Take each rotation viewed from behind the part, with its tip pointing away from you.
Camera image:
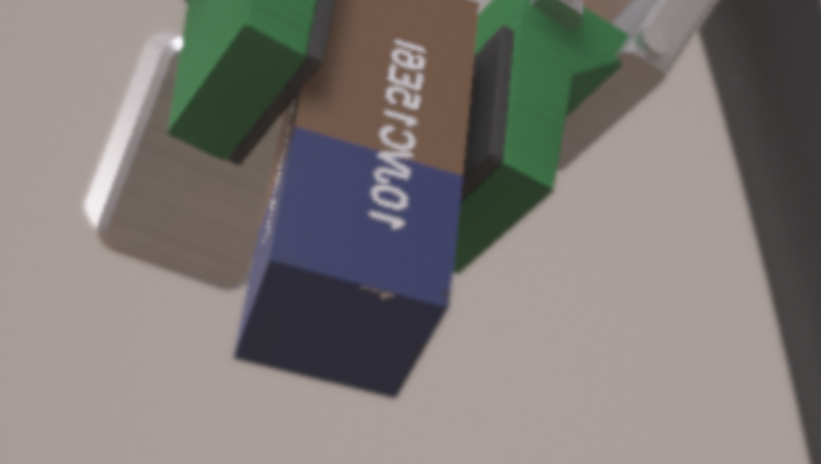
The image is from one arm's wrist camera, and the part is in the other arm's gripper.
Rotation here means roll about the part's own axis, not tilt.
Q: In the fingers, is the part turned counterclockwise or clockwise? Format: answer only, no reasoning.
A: Clockwise
